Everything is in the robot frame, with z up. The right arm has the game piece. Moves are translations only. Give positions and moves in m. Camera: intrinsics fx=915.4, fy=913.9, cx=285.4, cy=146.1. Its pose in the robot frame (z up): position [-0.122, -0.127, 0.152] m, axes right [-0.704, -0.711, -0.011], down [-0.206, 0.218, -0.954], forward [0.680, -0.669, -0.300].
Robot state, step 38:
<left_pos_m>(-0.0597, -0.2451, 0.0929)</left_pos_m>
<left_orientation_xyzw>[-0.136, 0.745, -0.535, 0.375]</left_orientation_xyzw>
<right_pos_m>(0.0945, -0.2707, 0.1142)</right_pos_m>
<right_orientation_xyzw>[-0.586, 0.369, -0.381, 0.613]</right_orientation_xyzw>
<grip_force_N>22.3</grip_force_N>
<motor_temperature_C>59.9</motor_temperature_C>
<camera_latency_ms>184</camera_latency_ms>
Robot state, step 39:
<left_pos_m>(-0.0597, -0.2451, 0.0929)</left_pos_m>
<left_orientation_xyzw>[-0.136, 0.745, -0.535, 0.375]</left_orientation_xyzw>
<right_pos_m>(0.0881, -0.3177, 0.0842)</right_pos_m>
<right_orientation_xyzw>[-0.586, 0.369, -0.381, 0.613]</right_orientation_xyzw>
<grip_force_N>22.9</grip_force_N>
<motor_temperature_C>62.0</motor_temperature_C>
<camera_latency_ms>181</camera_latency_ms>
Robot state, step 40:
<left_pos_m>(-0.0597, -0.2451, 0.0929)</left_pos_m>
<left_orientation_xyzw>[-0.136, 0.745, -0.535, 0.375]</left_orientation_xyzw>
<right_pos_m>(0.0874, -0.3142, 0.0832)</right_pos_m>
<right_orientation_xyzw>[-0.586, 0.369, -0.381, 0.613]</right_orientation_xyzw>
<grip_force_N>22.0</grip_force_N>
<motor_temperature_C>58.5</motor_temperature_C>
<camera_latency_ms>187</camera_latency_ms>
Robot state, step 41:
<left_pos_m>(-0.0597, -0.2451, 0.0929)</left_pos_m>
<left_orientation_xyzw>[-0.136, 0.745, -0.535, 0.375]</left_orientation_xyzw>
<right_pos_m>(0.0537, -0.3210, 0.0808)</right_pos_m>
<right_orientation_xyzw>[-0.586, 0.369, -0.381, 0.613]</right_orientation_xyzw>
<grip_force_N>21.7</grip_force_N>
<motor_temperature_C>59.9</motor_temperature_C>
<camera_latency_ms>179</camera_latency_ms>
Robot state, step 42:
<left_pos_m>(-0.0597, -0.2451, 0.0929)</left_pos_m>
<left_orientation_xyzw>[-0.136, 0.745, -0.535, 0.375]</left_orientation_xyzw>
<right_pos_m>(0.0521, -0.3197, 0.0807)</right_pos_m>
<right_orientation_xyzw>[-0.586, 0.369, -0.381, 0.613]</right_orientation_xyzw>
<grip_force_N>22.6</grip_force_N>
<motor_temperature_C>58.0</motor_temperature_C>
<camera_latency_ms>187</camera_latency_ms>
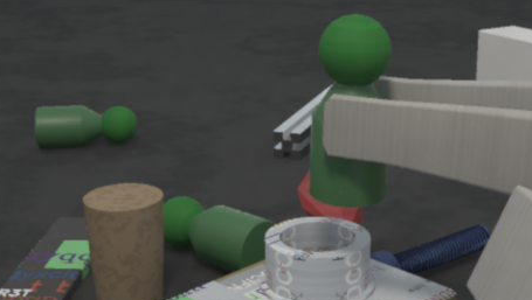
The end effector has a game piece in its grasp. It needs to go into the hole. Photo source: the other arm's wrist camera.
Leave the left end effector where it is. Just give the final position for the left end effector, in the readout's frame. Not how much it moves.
(-0.0597, -0.2451, 0.0929)
